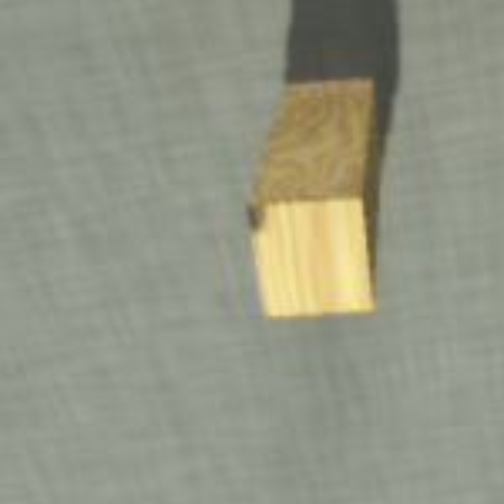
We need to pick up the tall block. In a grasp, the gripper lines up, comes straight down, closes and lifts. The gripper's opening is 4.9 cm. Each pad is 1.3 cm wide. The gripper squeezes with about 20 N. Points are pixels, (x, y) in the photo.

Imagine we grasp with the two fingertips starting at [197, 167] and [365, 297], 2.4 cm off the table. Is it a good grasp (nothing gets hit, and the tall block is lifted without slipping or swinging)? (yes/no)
no
